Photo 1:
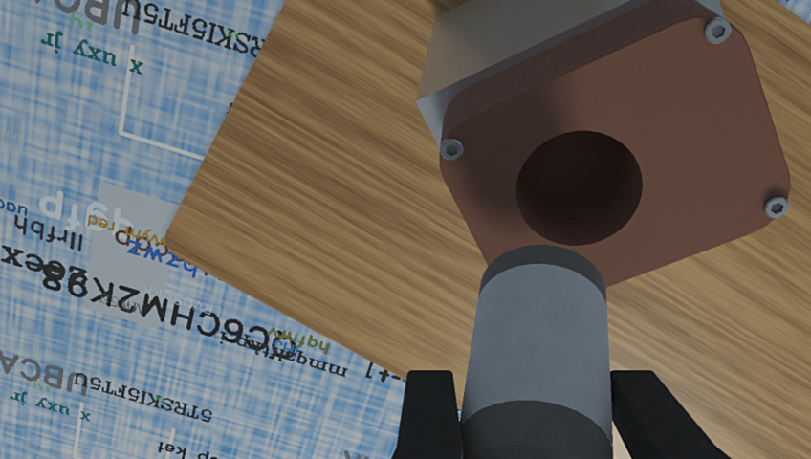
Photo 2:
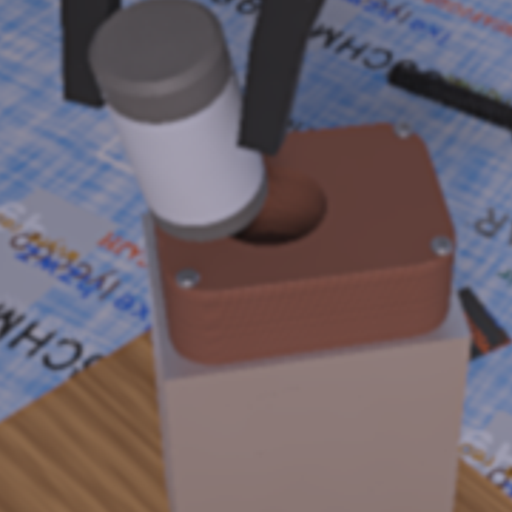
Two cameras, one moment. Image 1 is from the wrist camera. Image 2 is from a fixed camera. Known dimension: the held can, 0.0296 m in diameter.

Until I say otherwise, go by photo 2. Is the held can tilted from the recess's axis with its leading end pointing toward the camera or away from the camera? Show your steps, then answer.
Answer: Leading end at (209, 196)
50 mm back along its center line: (164, 65)
If it were straight, that would be at (201, 37)
The difference has a component of 22.4 px toward the camera
At about 2.72 px/mm, that's 22.4 / 2.72 = 8.2 mm
Its rear end leans asin(8.2 / 50) = 9° that way, so its leading end points away from the camera
So: away

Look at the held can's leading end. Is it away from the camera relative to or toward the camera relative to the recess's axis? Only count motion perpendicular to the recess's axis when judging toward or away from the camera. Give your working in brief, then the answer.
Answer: Photo 2: leading end at (209, 196), recess at (268, 205)
Photo 1: leading end at (542, 287), recess at (578, 190)
Let g be the gap along the axis, d the offset away from photo 2's camera, and s the offset to the right in photo 2
s ≈ -14.7 mm
In photo 2 it looks 2.4 mm out along the axis: 0.73 g + 0.69 d + 0.02 s = 2.4
In photo 1 it looks 19.6 mm out along the axis: 0.41 g - 0.91 d + 0.02 s = 19.6
Solving: g = 17.1 mm, d = -14.2 mm
So: toward
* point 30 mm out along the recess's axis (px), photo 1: (596, 244)
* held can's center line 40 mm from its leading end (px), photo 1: (535, 421)
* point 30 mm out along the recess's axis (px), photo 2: (266, 118)
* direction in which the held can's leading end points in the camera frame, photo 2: [0.02, 0.60, 0.80]
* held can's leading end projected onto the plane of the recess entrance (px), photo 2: (212, 245)
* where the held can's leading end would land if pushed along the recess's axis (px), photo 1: (537, 254)
